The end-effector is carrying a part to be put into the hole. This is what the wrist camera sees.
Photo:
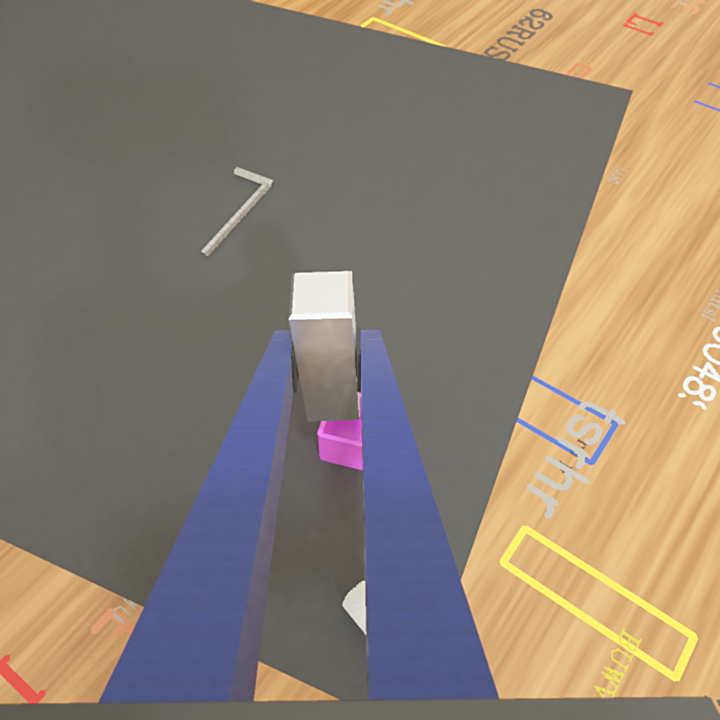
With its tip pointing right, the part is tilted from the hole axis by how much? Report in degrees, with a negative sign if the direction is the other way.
2

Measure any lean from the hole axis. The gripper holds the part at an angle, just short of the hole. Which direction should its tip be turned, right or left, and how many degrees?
Left, 2 degrees

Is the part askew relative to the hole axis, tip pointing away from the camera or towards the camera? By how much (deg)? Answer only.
Towards, 1°

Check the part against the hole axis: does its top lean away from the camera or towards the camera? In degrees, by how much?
Away, 1°

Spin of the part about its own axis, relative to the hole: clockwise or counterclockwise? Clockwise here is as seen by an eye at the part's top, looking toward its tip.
Counterclockwise

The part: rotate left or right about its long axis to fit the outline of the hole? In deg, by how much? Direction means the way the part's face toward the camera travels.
Left, 16°

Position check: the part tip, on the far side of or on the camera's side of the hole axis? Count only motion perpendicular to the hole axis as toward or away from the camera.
Camera's side

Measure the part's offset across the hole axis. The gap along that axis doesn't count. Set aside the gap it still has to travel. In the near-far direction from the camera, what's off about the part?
It's too near the camera.

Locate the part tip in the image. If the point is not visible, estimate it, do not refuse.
(334, 400)

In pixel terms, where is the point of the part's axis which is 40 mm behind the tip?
(323, 312)

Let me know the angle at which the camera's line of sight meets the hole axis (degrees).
31°

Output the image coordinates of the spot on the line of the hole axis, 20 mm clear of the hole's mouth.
(353, 381)

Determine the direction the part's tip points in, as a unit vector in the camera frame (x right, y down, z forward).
[0.04, 0.60, 0.80]

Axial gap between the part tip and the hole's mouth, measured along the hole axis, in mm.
12.3 mm

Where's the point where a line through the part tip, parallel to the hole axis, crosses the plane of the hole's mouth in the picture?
(335, 422)

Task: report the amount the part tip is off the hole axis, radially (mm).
6.0 mm
